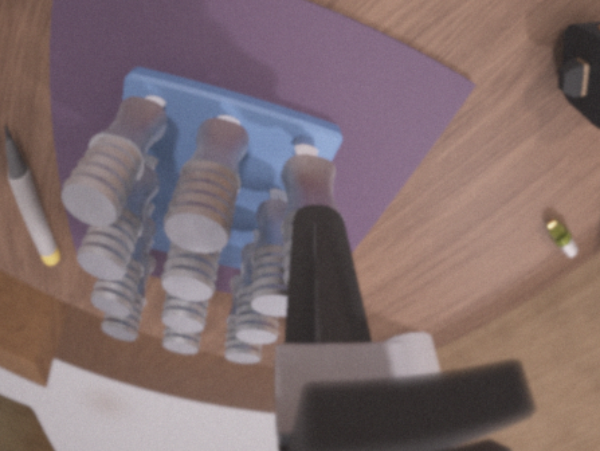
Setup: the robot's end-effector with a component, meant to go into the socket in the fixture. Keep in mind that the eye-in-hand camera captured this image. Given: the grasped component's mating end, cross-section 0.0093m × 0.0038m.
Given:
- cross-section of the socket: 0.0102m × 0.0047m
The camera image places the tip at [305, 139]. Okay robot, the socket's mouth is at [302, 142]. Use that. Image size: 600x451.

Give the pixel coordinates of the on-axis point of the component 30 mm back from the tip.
[309, 185]
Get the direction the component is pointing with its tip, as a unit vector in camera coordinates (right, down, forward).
[-0.11, -0.76, 0.65]
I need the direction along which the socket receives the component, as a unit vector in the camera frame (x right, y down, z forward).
[-0.09, -0.71, 0.70]
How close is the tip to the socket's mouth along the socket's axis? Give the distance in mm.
0.4 mm
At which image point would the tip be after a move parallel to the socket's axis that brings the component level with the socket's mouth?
[305, 138]
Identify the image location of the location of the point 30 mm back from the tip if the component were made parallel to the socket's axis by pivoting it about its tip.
[307, 181]
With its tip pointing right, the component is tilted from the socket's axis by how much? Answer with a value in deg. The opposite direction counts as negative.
-1
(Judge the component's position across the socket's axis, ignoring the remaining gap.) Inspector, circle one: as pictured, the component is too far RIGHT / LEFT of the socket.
Right
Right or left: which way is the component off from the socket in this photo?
It's off to the right.
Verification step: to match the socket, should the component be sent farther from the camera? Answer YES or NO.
YES
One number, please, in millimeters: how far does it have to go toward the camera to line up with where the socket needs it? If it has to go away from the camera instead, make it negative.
-2.2 mm
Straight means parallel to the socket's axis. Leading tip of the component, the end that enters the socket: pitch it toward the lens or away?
Away
